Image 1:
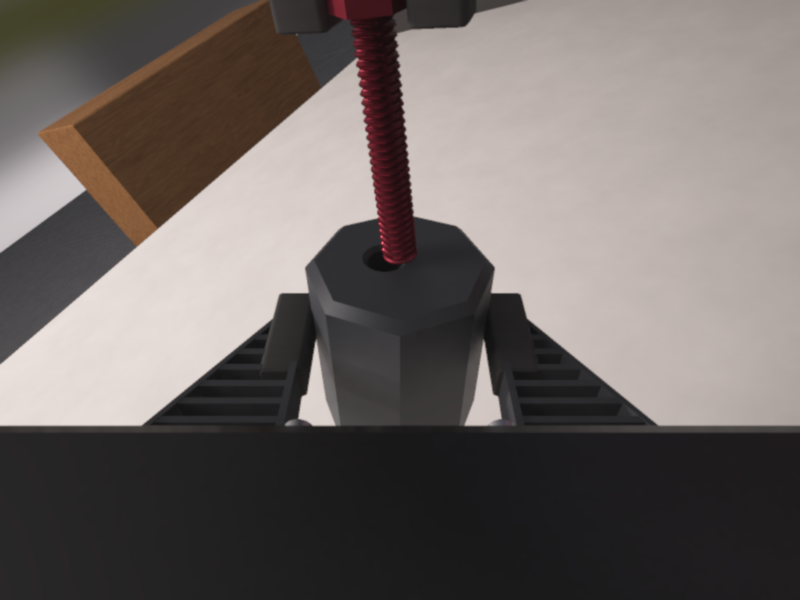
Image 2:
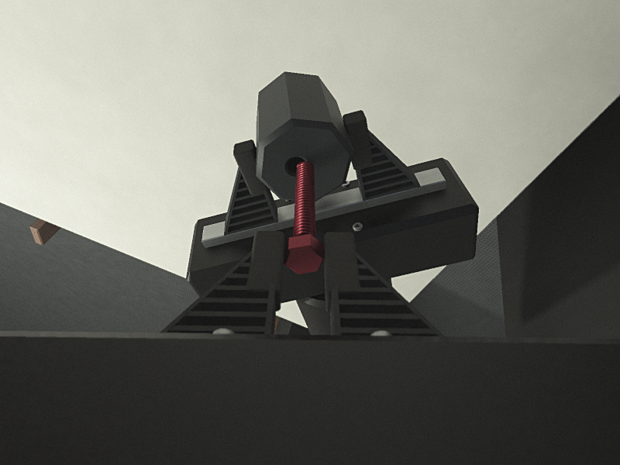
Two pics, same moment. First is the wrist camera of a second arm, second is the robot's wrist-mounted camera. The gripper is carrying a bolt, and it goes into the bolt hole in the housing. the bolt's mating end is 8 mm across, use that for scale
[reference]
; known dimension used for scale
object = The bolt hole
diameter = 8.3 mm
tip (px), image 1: (400, 254)
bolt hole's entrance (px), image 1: (385, 257)
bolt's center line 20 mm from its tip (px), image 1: (390, 174)
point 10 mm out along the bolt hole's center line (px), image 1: (384, 221)
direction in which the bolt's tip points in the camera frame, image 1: [0.10, 0.76, 0.65]
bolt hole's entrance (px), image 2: (296, 166)
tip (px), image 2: (305, 168)
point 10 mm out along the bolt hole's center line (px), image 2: (298, 179)
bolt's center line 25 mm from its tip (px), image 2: (304, 203)
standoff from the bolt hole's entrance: 1.5 mm
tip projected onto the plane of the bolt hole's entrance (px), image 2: (305, 166)
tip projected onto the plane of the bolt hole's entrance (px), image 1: (400, 260)
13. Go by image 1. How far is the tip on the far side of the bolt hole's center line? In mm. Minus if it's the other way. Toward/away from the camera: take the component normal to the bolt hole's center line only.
-1.0
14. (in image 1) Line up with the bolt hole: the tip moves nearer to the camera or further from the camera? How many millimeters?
1.0 mm further
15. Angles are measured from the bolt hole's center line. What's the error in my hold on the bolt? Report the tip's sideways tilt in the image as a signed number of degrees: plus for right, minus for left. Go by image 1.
5°
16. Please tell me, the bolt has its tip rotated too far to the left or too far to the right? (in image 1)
Too far to the right.
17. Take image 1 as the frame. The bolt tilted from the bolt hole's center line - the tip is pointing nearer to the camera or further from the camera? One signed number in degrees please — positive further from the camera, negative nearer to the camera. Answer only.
-2
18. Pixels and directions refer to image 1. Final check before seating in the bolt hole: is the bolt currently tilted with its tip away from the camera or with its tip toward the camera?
It is tilted with its tip 2° toward the camera.
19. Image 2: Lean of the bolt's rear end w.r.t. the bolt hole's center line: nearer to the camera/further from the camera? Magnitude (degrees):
1° nearer
